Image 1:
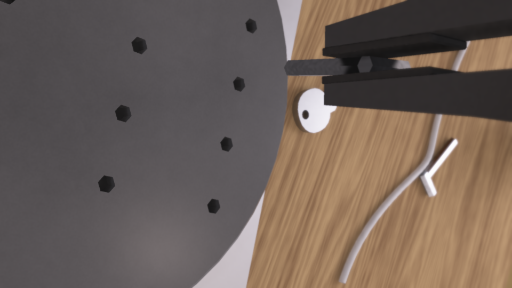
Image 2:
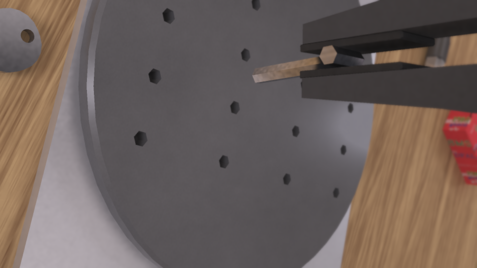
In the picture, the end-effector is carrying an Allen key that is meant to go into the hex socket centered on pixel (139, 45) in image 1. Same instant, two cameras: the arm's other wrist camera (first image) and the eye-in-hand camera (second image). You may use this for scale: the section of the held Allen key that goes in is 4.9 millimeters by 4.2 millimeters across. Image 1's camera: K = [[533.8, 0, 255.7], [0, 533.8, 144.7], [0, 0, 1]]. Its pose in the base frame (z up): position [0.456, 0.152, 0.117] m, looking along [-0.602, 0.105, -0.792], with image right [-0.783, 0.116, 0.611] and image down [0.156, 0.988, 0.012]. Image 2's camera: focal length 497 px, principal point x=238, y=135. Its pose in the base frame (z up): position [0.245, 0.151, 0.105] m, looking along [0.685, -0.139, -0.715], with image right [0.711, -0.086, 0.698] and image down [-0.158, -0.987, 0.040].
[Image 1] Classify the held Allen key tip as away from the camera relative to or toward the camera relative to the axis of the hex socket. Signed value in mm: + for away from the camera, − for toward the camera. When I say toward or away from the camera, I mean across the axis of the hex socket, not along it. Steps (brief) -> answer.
Image 1: tip at x=290, y=68, hex socket at x=139, y=45
Image 2: tip at x=256, y=76, hex socket at x=235, y=107
Let g be the gap along the axis, d the offset away from image 1's camera, and s the offset downward in image 1
s ≈ 15.9 mm
In image 1 it looks 38.0 mm out along the axis: 0.45 g + 0.89 d - 0.09 s = 38.0
In image 2 it looks 6.5 mm out along the axis: 0.69 g - 0.7 d - 0.17 s = 6.5
Solving: g = 38.5 mm, d = 24.8 mm
Answer: 24.8
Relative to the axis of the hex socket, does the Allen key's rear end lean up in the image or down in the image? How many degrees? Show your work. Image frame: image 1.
Tip at x=290, y=68
30 mm back along its center line: x=367, y=66
If it were straight, that would be at x=372, y=55
The difference has a component of 9.1 px down in the image
At about 4.2 px/mm, that's 9.1 / 4.2 = 2.2 mm
Its rear end leans asin(2.2 / 30) = 4° that way, so its tip points up in the image
Answer: down, 4 degrees
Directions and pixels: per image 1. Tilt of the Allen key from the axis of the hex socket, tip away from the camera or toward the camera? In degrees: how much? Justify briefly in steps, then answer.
If it were straight, the Allen key would be seen about 42° from end-on
It's seen about 38° from end-on
Its rear end leans 42 - 38 = 4° toward the camera, so its tip points away from the camera
Answer: away, 4 degrees
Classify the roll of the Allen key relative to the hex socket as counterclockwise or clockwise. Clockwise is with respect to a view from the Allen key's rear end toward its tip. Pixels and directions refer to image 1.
counterclockwise
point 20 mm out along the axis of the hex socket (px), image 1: x=170, y=35
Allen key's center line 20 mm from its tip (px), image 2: x=313, y=66
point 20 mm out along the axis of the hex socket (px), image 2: x=273, y=107
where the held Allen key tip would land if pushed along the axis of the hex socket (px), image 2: x=178, y=80
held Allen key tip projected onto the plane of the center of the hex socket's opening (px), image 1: x=215, y=79
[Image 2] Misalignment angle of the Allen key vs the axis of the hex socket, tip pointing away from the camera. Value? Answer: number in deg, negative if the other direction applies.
-4
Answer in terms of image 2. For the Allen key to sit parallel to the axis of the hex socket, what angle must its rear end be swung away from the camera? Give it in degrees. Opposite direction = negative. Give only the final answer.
-4
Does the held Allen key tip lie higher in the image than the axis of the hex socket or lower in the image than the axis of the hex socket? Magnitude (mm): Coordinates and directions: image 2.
higher, 10.5 mm
